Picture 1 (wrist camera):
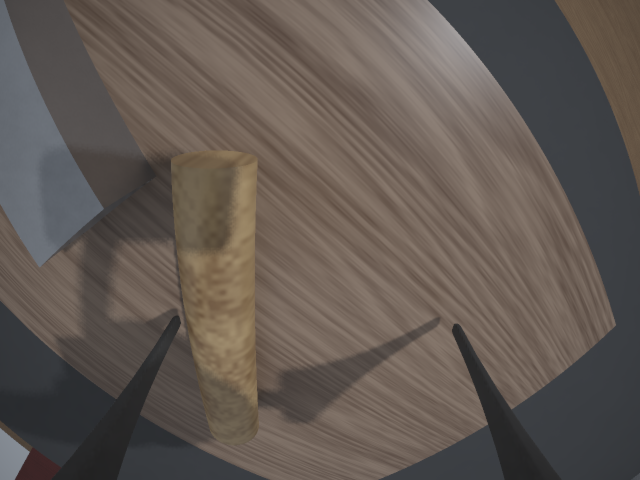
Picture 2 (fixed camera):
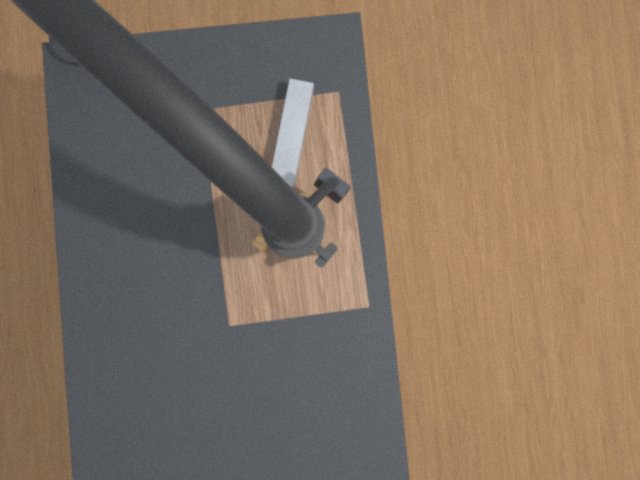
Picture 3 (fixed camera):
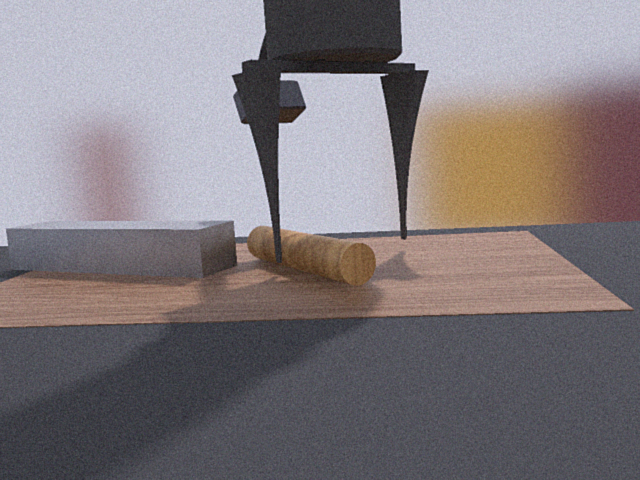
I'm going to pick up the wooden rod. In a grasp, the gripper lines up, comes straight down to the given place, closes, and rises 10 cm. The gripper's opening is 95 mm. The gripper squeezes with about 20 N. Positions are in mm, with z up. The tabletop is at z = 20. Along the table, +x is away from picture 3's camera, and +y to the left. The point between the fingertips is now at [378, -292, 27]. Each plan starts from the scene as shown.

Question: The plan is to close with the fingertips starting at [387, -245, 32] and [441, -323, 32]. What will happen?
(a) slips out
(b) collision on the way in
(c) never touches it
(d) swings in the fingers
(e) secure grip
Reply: b

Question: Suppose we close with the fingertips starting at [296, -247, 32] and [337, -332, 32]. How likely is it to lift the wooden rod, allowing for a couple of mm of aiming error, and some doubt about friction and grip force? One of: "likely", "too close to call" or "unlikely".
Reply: likely

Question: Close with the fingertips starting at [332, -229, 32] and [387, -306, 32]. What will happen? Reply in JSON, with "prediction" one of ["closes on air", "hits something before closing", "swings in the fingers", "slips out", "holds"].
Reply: {"prediction": "holds"}

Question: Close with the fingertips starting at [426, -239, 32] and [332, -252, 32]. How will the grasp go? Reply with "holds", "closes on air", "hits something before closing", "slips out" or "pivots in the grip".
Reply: slips out

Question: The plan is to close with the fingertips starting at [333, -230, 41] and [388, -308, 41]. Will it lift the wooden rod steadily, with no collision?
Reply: No

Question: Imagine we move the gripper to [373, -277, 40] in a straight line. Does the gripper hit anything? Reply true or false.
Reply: false

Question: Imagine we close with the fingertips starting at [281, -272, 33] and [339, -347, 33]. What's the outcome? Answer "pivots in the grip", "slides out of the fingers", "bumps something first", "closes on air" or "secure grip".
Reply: closes on air

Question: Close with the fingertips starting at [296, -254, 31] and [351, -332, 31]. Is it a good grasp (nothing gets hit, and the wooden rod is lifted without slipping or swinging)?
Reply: Yes.

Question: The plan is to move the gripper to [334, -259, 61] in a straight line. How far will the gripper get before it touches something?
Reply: All the way

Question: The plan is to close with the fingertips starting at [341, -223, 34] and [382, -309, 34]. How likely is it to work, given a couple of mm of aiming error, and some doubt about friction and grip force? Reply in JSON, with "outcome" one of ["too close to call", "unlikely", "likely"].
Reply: {"outcome": "too close to call"}

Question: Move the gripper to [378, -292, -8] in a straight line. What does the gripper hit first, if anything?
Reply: The table

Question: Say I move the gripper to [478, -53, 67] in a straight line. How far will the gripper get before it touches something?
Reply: About 42 mm

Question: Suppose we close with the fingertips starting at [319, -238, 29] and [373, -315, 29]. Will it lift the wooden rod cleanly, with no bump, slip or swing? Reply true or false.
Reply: true

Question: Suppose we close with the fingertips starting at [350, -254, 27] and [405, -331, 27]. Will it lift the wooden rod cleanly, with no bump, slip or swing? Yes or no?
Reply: Yes
